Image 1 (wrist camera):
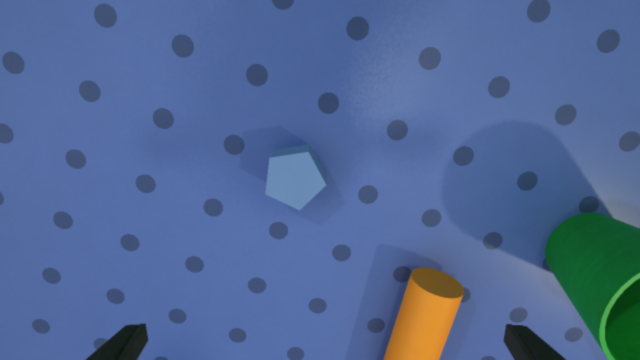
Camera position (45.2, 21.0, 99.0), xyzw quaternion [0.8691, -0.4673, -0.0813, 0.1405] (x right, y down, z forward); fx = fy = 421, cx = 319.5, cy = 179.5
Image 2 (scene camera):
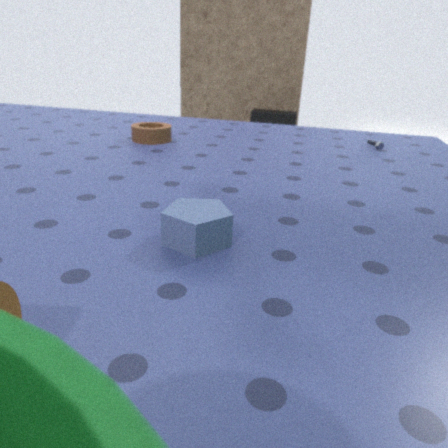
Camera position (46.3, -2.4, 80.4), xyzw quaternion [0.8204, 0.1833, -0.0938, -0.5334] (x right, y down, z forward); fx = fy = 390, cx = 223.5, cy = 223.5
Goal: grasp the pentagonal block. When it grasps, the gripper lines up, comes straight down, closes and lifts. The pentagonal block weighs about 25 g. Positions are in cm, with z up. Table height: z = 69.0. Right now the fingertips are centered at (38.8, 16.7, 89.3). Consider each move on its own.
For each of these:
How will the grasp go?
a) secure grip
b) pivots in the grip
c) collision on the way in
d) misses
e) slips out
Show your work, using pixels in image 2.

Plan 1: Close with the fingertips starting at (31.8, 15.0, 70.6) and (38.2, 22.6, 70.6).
Open fingertips: (114, 219) and (254, 199)
Their height above the table: 1.6 cm
Way in: clear.
The fingers overlap it by 0.6 cm from their tips.
They meet a corner or a slope.
That's too steep for friction to hold.
Answer: e

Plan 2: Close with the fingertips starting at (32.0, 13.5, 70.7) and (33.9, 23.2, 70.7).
Open fingertips: (100, 226) and (204, 184)
Their height above the table: 1.7 cm
Way in: clear.
Between the pads: nothing. They close 0.8 cm to the side of it.
Answer: d

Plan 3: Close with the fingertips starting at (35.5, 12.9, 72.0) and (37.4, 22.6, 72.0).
Open fingertips: (144, 222) and (245, 178)
Their height above the table: 3.0 cm
Way in: clear.
Between the pads: nothing. They close 0.8 cm short of it.
Answer: d
